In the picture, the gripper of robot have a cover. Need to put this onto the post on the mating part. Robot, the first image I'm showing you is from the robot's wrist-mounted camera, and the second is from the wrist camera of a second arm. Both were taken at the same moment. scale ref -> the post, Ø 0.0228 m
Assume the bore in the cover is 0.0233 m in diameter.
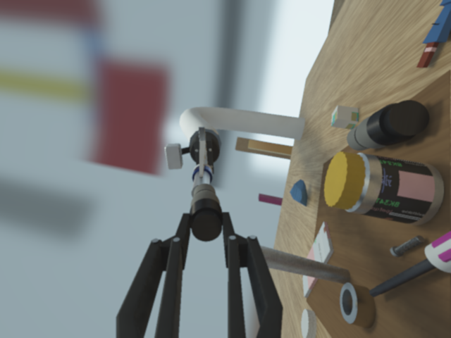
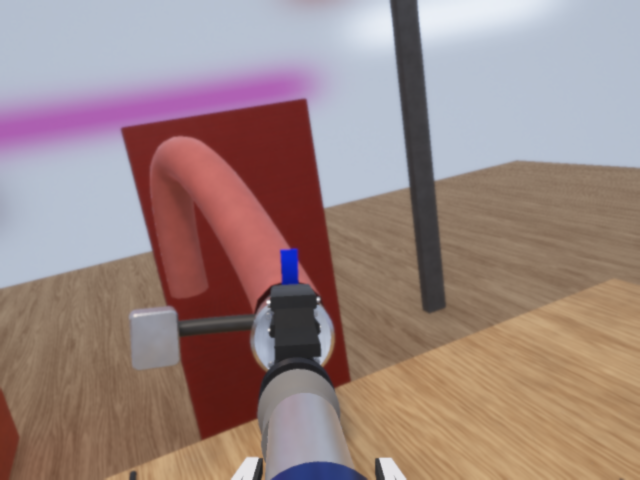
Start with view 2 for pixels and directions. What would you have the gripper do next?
Swing the cover's tail end 3° toward the camera, pivoting on its leading end. Shift the cover 0.9 mm right and 5.2 mm toward the camera. Then slide it straight on.
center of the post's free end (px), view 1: (200, 193)
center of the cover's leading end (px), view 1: (204, 193)
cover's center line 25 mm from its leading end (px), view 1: (205, 202)
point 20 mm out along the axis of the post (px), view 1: (199, 200)
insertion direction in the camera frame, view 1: [-0.07, -0.30, 0.95]
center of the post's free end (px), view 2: (304, 428)
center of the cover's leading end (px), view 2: (302, 442)
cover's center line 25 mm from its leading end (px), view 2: (299, 419)
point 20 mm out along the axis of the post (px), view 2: (301, 407)
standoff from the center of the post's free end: 1.9 mm
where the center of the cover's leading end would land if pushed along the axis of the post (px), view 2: (303, 445)
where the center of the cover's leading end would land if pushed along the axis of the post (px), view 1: (204, 192)

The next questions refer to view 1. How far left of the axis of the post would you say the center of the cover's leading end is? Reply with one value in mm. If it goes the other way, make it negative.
-5.2

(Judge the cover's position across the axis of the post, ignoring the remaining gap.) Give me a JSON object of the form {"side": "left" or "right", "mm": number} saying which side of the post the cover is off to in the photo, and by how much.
{"side": "right", "mm": 5.2}
